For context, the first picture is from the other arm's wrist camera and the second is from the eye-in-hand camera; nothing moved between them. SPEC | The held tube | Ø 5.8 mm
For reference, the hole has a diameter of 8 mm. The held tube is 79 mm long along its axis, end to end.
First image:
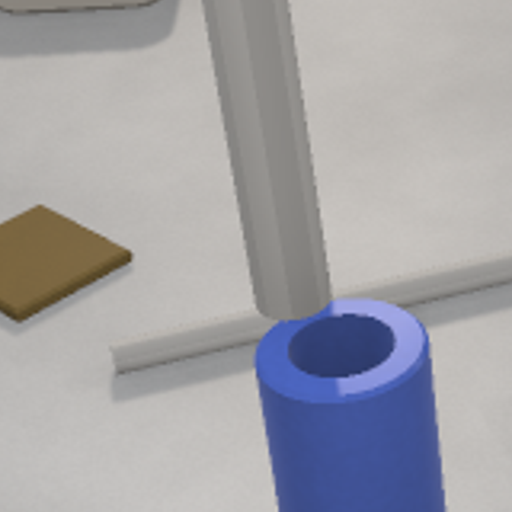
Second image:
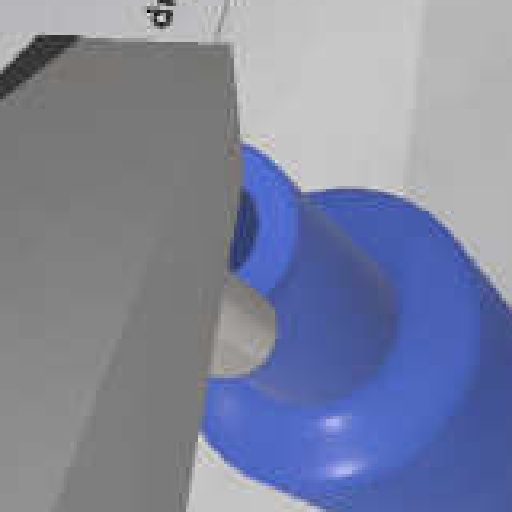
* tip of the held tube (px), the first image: (293, 298)
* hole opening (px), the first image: (341, 345)
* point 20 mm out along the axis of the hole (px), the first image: (311, 111)
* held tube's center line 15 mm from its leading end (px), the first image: (266, 130)
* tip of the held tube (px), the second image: (231, 332)
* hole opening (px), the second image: (197, 230)
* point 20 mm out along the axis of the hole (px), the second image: (87, 144)
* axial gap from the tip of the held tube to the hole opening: 0.2 mm
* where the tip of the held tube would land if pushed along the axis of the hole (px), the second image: (232, 332)
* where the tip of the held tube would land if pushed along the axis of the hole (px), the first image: (294, 300)

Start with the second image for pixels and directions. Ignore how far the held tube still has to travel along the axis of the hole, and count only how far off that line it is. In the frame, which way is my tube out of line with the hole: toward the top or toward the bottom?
bottom

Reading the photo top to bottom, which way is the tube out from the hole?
Toward the bottom

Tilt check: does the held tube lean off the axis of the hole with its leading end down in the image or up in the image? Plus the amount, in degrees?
0°
